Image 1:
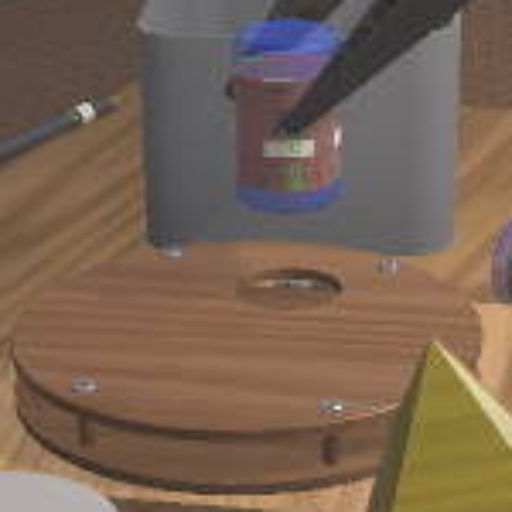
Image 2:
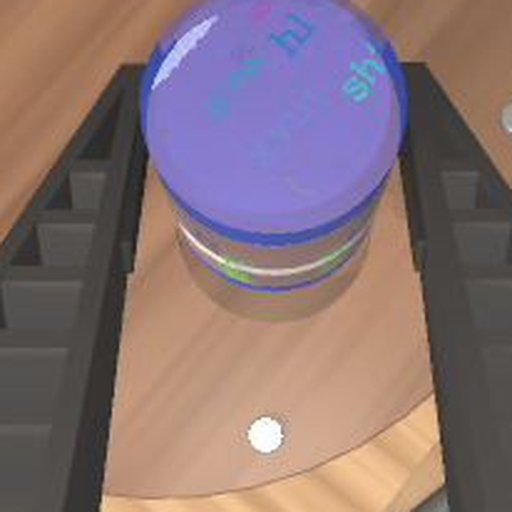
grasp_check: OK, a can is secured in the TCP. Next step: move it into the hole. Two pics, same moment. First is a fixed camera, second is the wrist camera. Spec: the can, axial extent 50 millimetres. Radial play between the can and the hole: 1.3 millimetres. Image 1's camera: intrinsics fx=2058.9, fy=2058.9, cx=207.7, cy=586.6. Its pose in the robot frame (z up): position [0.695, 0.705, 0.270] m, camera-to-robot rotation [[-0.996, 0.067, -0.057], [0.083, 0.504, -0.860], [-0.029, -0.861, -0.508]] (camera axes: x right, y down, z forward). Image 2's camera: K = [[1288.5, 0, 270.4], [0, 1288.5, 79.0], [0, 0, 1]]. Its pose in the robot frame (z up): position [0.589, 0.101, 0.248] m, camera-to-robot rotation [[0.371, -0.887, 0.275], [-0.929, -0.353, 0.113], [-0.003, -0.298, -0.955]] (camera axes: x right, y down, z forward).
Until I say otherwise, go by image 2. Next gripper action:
It's lined up and straight, so guide it straight in.
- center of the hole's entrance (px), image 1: (287, 288)
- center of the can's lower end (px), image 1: (288, 198)
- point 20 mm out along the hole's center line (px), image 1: (287, 226)
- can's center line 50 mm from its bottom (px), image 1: (286, 32)
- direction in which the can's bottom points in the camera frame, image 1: [0.03, 0.86, 0.51]
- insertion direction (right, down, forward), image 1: [0.03, 0.86, 0.51]
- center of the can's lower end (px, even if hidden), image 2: (273, 190)
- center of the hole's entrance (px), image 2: (274, 225)
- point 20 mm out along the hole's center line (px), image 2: (274, 201)
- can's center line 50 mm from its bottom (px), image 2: (273, 97)
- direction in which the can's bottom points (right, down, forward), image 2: [0.00, 0.30, 0.95]
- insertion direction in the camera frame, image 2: [0.00, 0.30, 0.95]
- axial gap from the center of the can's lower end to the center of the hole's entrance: 28.9 mm
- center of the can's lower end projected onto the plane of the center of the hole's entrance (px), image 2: (274, 226)
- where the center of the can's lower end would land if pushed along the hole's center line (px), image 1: (288, 288)
